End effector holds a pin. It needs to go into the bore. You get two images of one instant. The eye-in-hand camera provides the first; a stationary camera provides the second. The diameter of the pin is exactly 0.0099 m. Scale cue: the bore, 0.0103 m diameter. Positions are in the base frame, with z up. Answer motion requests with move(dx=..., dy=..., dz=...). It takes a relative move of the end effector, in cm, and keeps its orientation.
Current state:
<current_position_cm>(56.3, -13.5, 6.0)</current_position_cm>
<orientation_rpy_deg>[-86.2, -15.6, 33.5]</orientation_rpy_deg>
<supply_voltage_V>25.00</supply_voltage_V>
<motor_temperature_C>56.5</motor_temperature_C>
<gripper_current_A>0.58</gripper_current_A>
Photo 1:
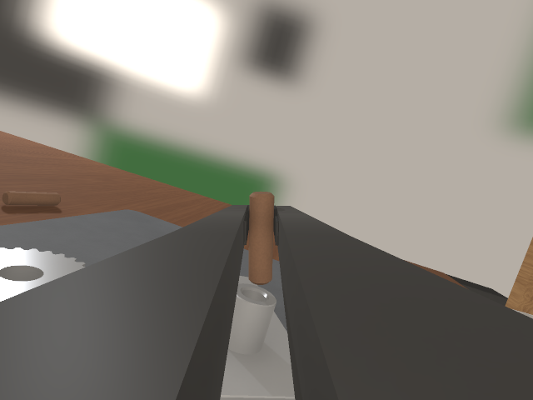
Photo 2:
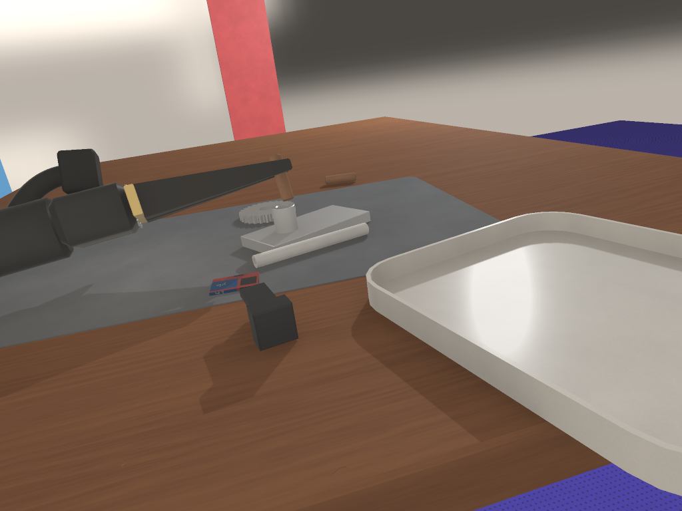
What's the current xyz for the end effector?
(56.3, -13.5, 6.0)
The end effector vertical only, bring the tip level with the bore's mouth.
move(dx=0.0, dy=0.0, dz=-0.4)
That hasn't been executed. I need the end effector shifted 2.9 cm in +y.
move(dx=0.0, dy=2.9, dz=0.0)
